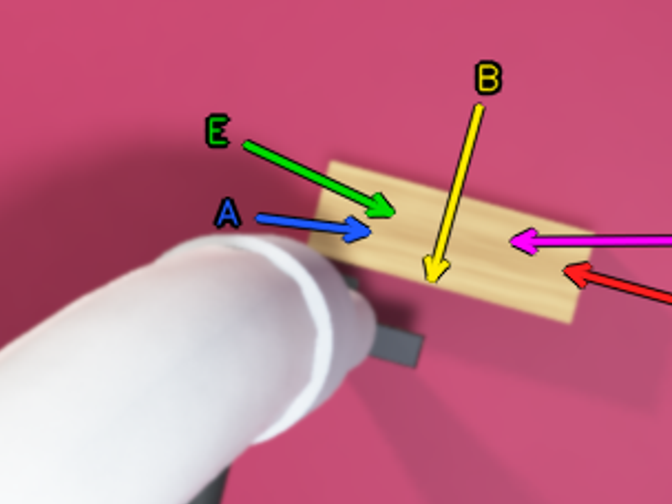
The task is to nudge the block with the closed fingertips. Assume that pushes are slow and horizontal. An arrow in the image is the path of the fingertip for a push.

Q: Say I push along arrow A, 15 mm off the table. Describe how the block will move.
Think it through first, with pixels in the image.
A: The push goes from (259, 218) to (365, 231).
In the image, it goes mostly right.
The center of mass is at (452, 242).
The push's line passes through the center of mass.
Pushing right, through the center of mass, slides it with almost no turn.
Answer: It slides along with almost no turn.
